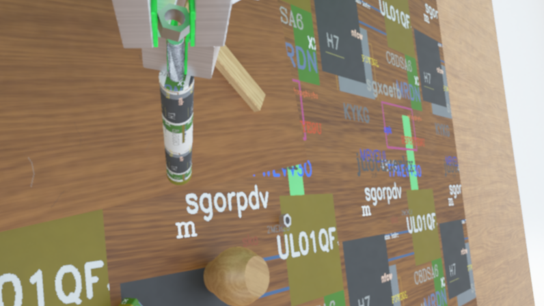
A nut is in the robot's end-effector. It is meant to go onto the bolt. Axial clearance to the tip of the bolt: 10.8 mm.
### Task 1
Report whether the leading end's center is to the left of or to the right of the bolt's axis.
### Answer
Left
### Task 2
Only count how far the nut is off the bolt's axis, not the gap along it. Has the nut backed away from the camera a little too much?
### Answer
No
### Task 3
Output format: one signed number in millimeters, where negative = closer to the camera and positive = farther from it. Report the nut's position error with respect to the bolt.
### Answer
-4.4
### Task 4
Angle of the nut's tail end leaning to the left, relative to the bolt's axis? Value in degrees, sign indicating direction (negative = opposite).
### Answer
-10
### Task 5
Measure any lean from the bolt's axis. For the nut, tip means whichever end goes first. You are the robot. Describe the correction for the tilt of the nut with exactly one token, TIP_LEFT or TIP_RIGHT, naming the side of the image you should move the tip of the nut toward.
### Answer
TIP_RIGHT
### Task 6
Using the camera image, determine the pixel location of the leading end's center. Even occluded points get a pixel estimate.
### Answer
[172, 28]
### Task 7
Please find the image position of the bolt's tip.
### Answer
[175, 38]
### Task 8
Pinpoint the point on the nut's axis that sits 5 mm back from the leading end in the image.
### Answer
[174, 17]
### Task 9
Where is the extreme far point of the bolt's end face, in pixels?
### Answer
[175, 31]
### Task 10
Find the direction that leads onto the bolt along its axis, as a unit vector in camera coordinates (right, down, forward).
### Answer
[-0.03, 0.37, 0.93]
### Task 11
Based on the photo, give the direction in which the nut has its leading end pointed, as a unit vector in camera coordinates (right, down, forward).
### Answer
[-0.19, 0.36, 0.91]
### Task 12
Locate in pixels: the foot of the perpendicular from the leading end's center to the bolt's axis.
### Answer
[174, 16]
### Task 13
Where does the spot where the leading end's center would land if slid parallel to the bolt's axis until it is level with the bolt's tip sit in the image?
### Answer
[173, 49]
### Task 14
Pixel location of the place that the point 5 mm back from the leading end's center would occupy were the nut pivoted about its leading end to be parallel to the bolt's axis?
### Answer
[172, 17]
